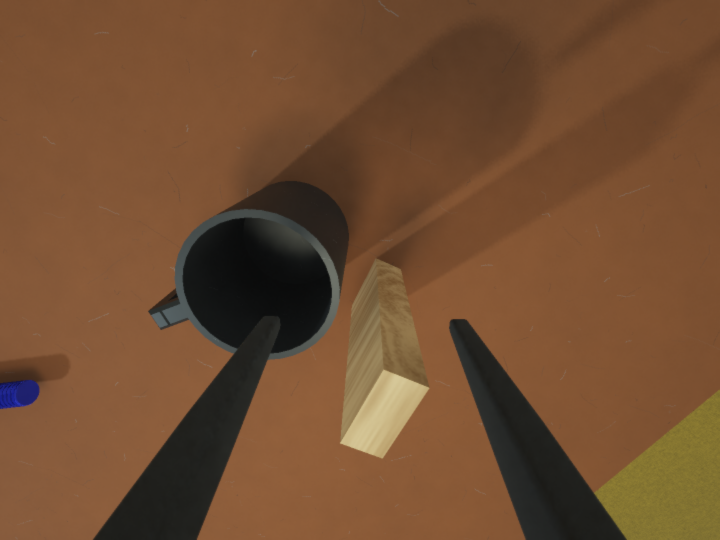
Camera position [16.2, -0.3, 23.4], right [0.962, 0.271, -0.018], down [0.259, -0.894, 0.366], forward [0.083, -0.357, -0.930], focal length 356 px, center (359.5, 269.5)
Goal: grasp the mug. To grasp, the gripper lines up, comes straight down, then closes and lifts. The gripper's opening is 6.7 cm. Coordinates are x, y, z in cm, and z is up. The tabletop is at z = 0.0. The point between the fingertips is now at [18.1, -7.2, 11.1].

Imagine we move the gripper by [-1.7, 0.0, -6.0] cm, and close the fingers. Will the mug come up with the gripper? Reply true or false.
true

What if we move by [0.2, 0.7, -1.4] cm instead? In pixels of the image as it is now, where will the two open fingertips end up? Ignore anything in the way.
[294, 291] and [452, 294]

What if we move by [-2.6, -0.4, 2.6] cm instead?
[181, 352] and [386, 356]

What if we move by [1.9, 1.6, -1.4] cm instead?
[338, 285] and [498, 287]

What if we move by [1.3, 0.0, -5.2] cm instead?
[325, 279] and [451, 281]

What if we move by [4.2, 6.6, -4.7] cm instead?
[418, 173] and [564, 174]

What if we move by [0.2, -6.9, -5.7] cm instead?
[282, 371] and [391, 373]

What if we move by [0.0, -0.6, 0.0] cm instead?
[277, 333] and [444, 336]

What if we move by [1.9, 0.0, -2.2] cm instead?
[332, 308] and [478, 310]
